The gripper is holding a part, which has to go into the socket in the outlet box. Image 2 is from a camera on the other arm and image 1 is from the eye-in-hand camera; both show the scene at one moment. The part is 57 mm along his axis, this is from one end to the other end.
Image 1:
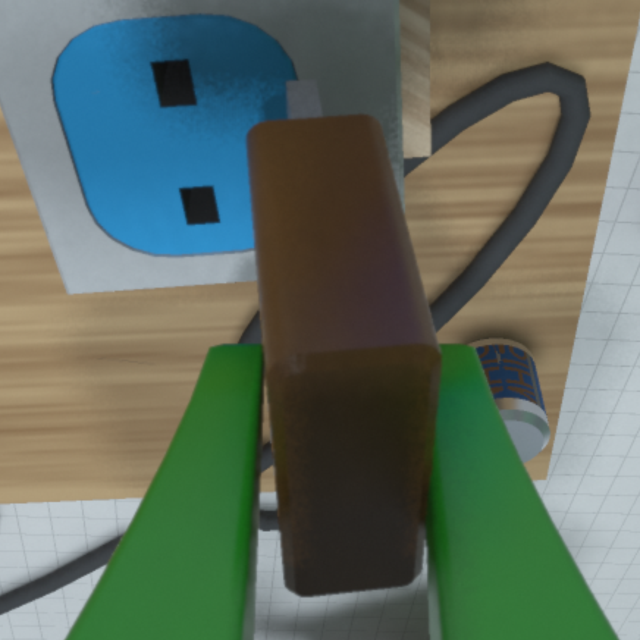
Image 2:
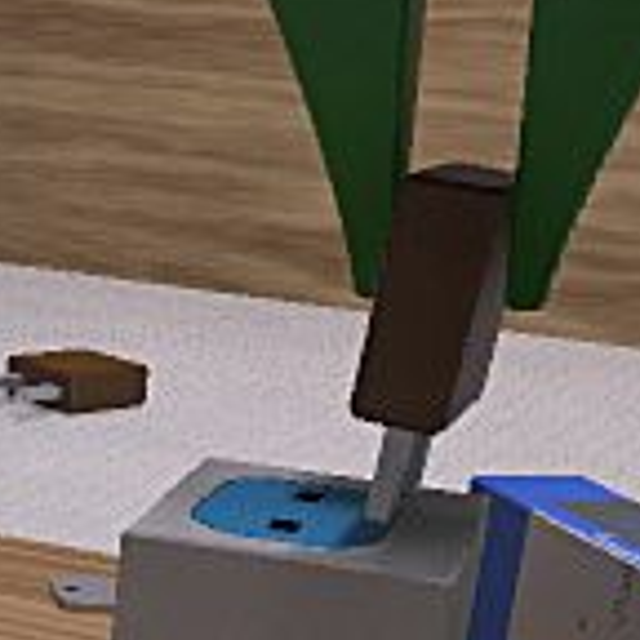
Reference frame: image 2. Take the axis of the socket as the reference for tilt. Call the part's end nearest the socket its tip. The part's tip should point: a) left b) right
b
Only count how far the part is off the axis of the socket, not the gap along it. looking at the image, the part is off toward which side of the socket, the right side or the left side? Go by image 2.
the right side
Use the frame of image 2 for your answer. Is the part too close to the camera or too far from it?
Too close
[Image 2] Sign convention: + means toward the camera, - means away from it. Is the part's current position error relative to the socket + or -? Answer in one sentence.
The error is +.
